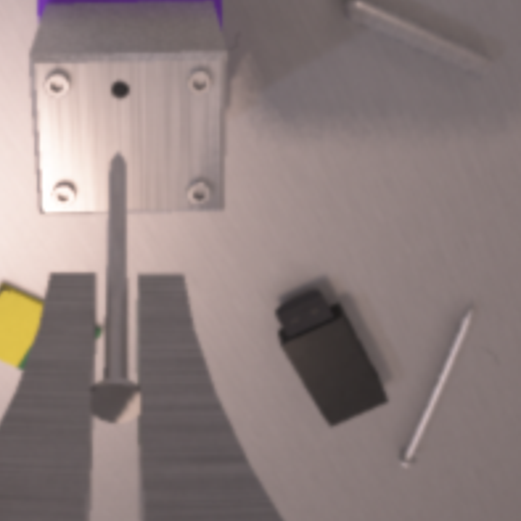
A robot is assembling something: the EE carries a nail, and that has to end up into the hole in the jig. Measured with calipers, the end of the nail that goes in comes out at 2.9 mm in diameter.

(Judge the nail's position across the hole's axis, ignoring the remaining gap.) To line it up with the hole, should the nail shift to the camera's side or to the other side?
the camera's side
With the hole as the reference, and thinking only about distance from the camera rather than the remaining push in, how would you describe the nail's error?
Further from the camera than the target
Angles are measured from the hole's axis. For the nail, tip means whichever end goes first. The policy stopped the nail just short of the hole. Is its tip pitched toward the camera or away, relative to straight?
Its tip is pitched toward the camera.
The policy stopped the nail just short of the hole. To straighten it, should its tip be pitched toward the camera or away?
Its tip should be pitched away from the camera.
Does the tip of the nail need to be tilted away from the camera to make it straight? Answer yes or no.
yes
